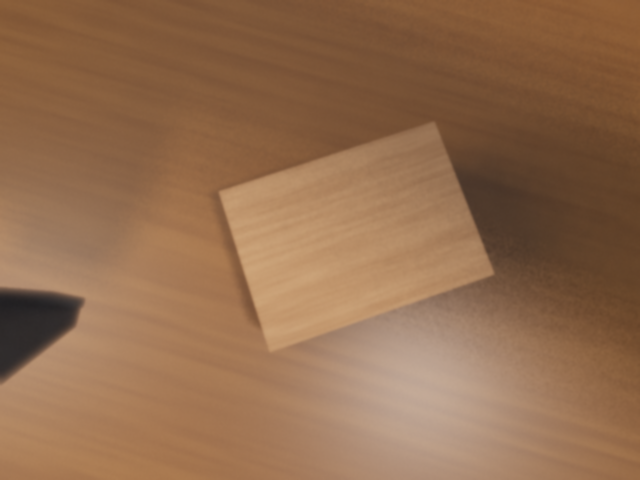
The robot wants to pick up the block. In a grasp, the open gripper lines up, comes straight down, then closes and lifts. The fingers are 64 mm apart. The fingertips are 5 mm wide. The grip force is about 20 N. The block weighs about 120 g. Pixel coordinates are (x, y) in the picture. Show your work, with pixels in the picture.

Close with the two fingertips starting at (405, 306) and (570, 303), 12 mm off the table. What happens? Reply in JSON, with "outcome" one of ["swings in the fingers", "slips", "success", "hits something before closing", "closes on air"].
Way in: a finger hits the block at (415, 299).
Answer: {"outcome": "hits something before closing"}
